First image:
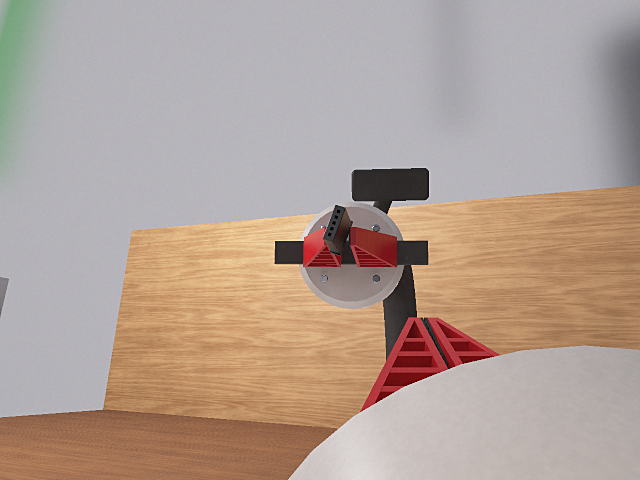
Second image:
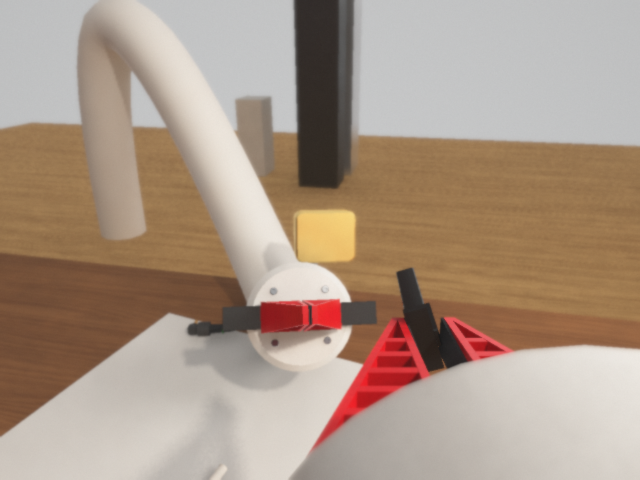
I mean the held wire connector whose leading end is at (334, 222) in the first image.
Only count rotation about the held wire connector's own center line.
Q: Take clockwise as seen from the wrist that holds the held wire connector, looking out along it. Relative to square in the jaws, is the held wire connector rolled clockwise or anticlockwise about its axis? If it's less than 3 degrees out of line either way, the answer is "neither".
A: Anticlockwise

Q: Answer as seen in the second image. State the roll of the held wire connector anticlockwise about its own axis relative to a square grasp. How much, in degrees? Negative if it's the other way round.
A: 19

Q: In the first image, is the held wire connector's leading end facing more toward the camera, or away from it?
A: Toward
